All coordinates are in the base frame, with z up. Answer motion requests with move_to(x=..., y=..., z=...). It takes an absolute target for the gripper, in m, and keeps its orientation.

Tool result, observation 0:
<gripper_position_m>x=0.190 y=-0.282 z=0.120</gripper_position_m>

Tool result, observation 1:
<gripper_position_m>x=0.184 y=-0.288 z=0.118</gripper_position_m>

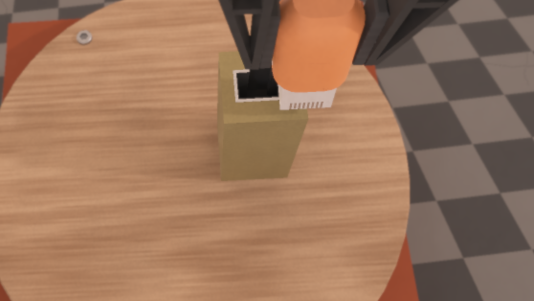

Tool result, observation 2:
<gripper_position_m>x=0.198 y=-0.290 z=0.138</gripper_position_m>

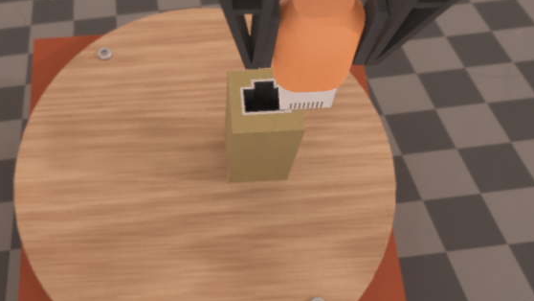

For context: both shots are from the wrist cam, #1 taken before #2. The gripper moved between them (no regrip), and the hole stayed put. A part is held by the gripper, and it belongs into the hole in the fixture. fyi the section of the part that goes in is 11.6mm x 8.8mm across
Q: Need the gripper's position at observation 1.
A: x=0.184 y=-0.288 z=0.118

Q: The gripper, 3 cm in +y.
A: move_to(x=0.198, y=-0.260, z=0.138)
